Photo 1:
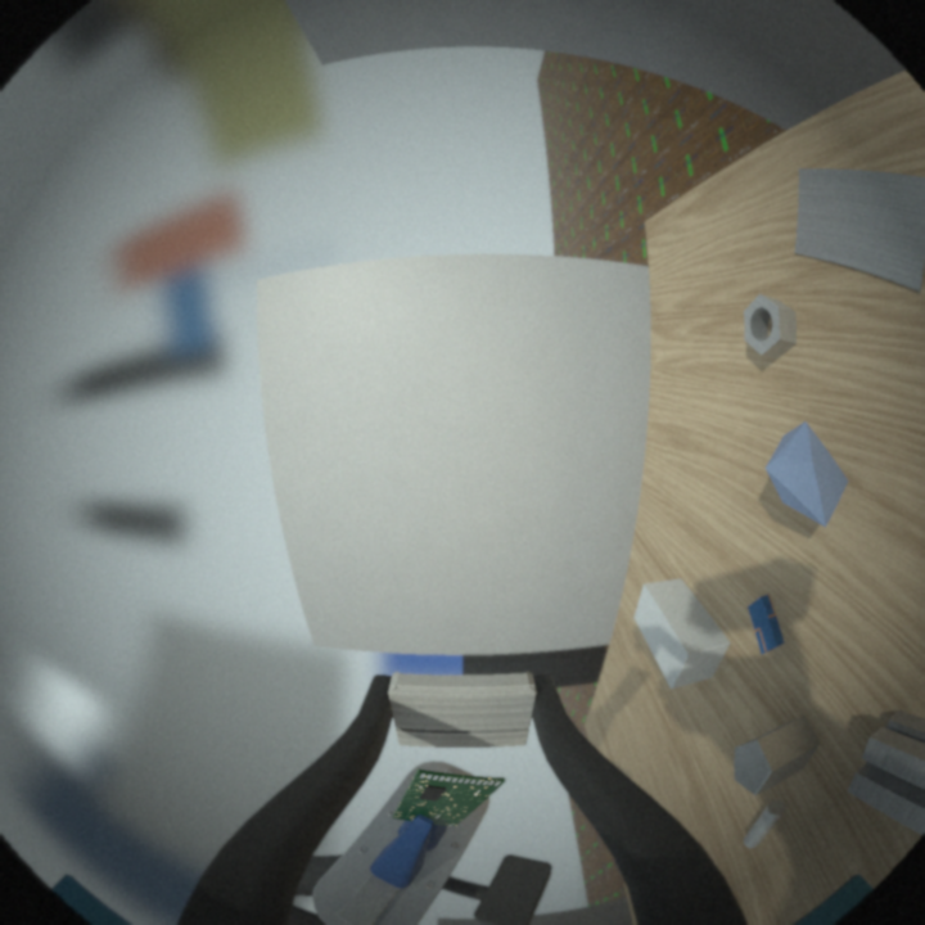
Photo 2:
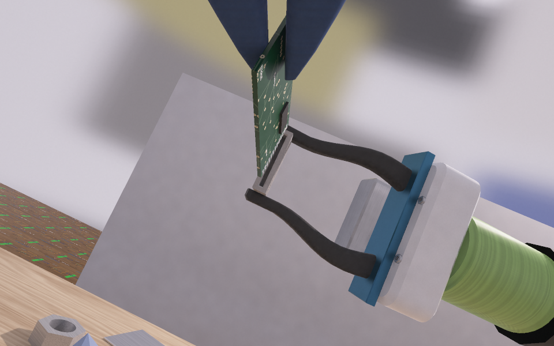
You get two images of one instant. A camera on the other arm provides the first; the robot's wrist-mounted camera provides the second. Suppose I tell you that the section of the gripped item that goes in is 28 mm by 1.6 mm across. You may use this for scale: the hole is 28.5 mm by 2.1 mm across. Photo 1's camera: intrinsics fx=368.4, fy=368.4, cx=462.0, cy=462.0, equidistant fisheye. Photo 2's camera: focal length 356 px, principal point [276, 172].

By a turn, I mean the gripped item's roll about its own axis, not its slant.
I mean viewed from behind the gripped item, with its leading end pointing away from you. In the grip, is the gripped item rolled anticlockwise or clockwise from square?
Clockwise

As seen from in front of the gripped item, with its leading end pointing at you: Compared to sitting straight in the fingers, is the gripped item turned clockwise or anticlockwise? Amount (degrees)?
Anticlockwise, 24.5°

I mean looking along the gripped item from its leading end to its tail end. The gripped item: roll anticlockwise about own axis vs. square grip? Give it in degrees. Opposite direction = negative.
24.5
